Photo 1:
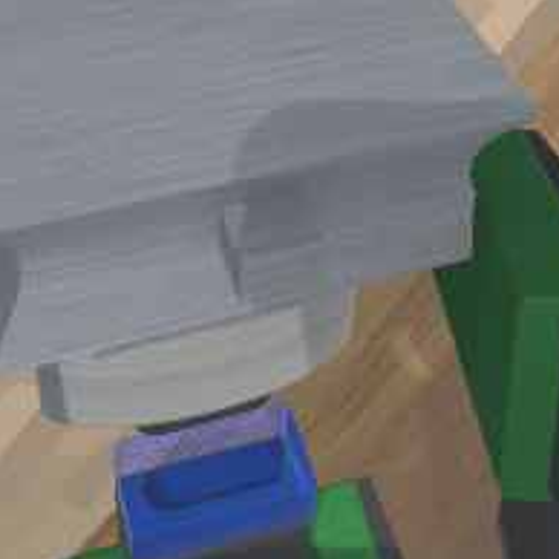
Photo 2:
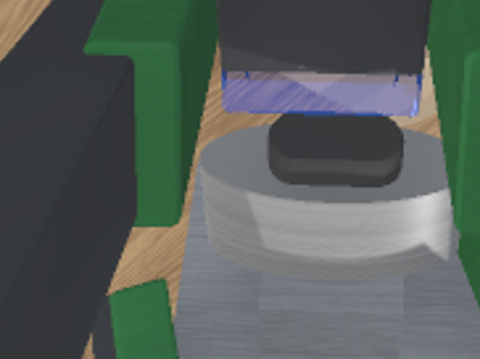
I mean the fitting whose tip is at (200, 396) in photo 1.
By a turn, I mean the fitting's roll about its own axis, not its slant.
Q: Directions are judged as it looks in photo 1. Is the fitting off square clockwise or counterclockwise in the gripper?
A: Counterclockwise

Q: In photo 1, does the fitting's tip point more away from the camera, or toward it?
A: Away

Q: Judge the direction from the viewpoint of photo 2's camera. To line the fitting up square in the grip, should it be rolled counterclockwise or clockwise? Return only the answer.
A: Counterclockwise

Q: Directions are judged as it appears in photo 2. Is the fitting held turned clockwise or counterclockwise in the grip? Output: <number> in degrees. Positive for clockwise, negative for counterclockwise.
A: 19
